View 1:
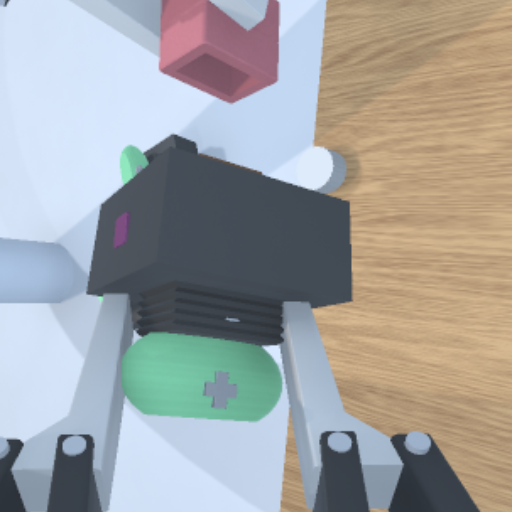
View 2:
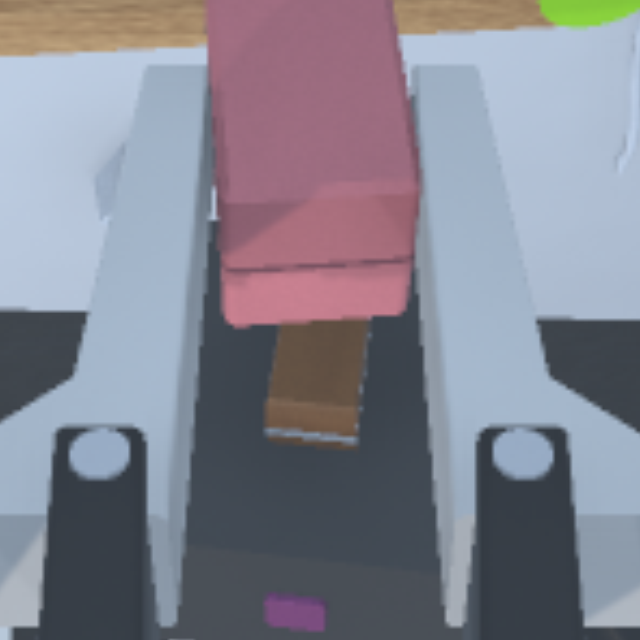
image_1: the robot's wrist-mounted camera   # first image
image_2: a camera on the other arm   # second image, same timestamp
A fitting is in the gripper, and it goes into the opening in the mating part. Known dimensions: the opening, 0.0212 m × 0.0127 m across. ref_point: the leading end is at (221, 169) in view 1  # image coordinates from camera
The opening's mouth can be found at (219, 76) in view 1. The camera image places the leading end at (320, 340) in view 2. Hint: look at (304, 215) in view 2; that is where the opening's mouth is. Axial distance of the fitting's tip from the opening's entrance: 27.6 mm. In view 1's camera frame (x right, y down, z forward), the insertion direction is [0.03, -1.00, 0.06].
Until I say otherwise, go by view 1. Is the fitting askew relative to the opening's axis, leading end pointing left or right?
Right
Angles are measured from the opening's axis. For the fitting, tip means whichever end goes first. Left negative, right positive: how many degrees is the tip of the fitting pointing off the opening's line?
2°
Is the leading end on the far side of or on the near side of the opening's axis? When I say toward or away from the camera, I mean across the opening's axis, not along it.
Near side
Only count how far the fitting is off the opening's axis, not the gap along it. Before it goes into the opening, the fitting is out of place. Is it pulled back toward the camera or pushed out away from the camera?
Pulled back
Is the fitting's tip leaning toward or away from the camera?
It's leaning away from the camera.
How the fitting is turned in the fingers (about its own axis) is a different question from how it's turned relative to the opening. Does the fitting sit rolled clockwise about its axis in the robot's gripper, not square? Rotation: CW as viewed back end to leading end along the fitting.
Yes
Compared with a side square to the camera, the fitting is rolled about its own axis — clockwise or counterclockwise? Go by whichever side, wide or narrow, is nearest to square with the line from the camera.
Clockwise
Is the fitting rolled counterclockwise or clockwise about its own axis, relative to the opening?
Counterclockwise
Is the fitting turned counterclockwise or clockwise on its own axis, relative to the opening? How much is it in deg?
Counterclockwise, 13 deg
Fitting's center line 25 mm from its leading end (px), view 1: (214, 258)
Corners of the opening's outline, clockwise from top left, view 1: (175, 71), (205, 52), (261, 81), (230, 96)
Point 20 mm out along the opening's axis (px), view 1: (217, 145)
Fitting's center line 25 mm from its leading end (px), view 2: (320, 440)
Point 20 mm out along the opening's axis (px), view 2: (301, 307)
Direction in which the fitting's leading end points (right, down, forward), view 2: [0.00, -0.67, -0.75]
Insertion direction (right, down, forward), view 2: [0.02, -0.61, -0.79]
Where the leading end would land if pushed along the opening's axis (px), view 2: (327, 217)
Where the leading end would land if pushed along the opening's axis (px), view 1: (224, 72)
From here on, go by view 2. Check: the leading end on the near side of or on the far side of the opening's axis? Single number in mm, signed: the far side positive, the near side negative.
0
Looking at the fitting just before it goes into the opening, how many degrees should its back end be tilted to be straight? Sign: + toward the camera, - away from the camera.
-4°
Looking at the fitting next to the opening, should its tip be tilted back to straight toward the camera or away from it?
Its tip should be tilted back toward the camera.
